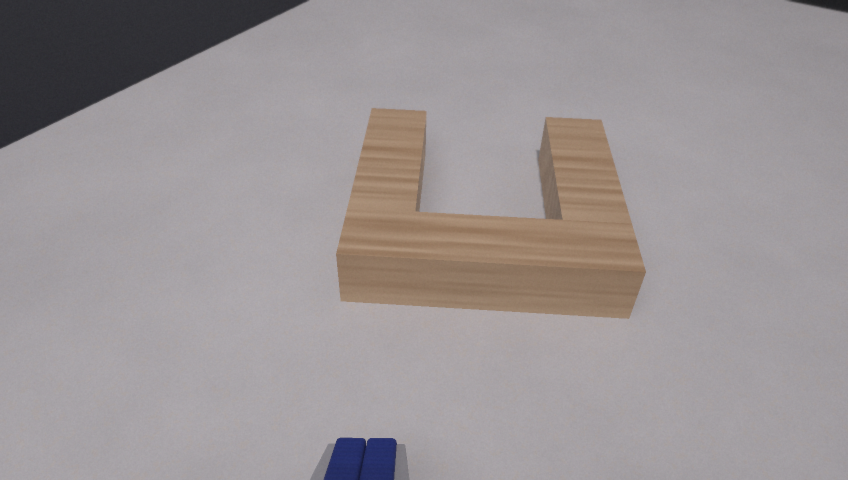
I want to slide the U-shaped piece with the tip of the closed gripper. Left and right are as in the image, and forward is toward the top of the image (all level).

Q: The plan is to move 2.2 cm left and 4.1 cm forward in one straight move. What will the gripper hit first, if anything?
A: Nothing

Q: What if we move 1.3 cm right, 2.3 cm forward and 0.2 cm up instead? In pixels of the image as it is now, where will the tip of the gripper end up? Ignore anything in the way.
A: (421, 383)
